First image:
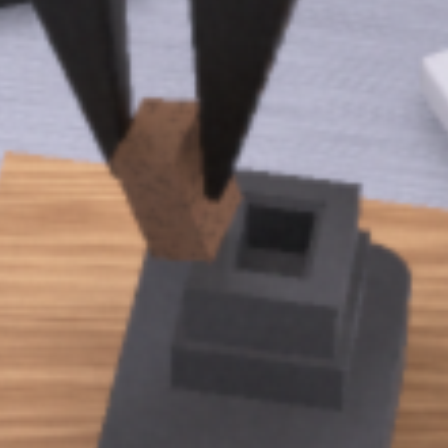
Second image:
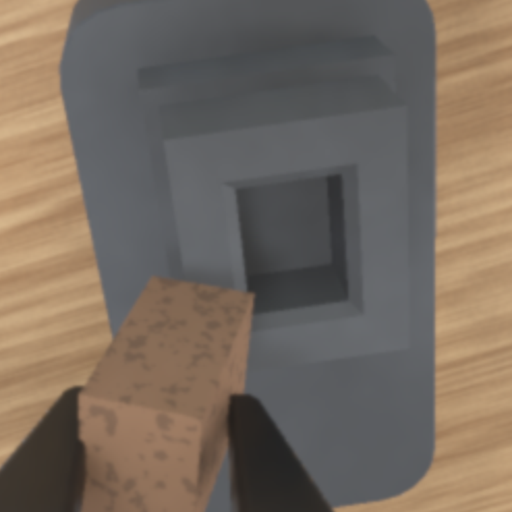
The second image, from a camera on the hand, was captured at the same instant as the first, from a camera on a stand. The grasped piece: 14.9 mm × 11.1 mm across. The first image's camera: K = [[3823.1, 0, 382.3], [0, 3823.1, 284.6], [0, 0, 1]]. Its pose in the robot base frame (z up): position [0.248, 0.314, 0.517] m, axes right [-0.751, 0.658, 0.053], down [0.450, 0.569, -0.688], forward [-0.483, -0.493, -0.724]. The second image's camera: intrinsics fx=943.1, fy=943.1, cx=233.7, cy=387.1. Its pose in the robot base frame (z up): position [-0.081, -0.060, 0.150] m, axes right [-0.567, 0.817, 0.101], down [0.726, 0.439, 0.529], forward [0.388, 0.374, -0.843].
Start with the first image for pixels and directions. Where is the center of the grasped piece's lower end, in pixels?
[197, 228]

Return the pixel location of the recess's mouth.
[274, 235]

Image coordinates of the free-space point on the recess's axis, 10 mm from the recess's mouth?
[276, 193]

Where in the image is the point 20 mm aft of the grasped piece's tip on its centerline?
[161, 142]

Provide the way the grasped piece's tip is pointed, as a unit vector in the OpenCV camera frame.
[0.26, 0.69, 0.67]

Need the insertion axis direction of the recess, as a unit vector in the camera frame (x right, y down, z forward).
[-0.05, 0.69, 0.72]

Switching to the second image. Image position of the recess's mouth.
[296, 252]

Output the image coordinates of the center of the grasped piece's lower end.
[198, 343]

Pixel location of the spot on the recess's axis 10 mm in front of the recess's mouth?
[311, 291]

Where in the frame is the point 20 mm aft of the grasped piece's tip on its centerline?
[146, 453]

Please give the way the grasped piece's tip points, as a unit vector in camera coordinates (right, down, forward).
[0.21, -0.55, 0.81]

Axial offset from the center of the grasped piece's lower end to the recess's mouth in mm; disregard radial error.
5.9 mm

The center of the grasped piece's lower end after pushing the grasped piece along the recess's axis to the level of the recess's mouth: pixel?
[195, 318]

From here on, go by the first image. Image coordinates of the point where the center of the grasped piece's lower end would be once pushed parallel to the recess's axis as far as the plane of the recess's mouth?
[196, 252]

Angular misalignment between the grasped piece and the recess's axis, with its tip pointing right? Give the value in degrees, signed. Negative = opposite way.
18

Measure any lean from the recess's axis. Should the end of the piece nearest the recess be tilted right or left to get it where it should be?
left

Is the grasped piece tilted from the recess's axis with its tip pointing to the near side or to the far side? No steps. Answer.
Near side

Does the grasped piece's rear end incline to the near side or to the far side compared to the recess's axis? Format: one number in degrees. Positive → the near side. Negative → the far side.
-2

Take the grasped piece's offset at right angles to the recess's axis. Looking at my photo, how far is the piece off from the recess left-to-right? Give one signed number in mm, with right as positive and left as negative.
-13.1 mm

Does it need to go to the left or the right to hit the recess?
right

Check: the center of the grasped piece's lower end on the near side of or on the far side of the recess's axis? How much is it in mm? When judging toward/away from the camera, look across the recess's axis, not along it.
Near side, 4.8 mm

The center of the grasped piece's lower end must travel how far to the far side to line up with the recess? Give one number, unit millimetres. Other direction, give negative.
4.8

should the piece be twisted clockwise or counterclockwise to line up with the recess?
counterclockwise

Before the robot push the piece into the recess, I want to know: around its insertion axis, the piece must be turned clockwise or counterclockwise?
Counterclockwise
